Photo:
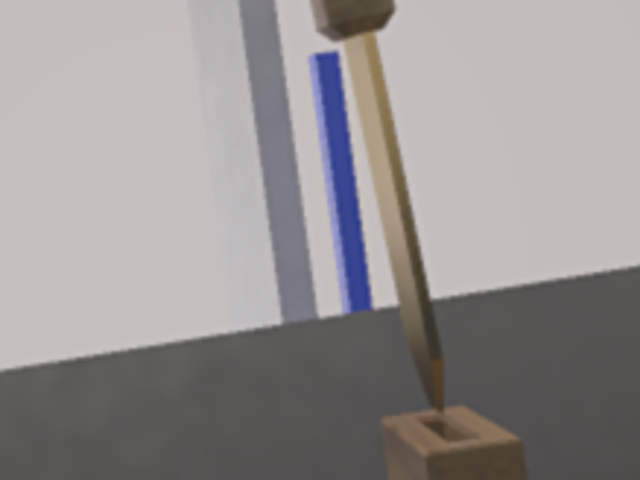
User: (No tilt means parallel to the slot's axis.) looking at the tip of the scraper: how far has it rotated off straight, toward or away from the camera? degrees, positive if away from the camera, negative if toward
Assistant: +4°
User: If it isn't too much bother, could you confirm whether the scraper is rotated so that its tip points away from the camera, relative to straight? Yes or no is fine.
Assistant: Yes
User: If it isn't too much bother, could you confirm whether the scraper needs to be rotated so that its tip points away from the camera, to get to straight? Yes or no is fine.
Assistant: No
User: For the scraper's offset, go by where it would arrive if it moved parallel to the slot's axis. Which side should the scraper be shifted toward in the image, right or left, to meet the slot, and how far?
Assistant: Right, 1 mm
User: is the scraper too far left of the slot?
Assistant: yes
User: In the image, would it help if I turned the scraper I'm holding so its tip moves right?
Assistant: No
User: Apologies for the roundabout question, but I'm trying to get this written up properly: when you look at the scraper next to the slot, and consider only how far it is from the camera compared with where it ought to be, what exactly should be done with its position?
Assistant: Move it closer to the camera
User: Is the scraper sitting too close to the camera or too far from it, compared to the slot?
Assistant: Too far
